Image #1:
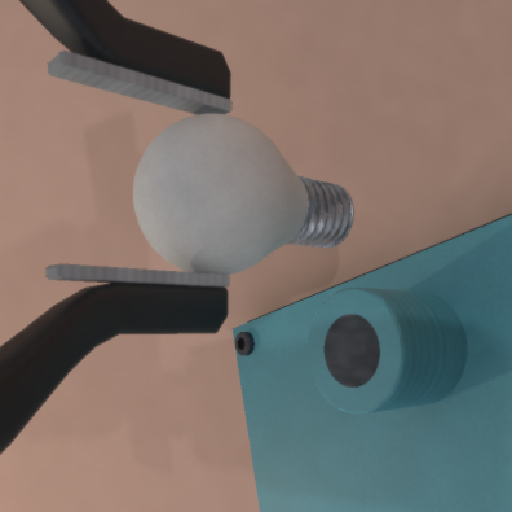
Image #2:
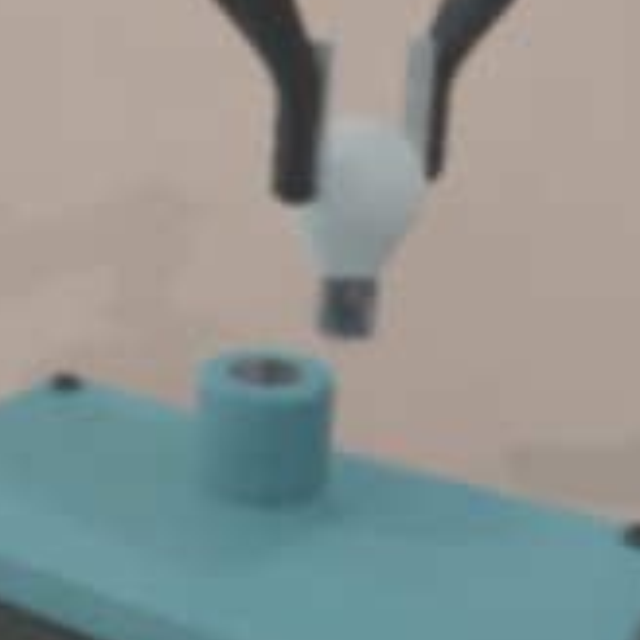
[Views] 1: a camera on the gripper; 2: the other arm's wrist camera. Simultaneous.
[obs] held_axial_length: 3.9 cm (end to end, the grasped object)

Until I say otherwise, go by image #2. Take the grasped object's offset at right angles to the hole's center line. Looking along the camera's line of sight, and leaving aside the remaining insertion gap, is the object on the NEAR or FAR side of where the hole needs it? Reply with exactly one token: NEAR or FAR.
FAR

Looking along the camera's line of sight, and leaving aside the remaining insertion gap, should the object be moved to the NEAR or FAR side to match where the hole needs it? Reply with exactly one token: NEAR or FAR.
NEAR

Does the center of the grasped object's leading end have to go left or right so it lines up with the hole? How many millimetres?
left, 13 mm
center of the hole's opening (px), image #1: (350, 350)
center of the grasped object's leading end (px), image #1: (331, 216)
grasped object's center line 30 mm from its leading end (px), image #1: (196, 194)
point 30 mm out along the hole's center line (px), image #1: (214, 356)
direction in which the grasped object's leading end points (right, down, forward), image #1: [0.78, 0.00, 0.63]
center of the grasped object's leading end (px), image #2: (344, 332)
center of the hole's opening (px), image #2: (267, 371)
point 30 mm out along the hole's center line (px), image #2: (276, 192)
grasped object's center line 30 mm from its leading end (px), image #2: (356, 168)
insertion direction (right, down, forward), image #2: [-0.08, 0.95, 0.29]
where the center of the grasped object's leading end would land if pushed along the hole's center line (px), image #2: (344, 334)
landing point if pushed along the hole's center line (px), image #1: (333, 216)
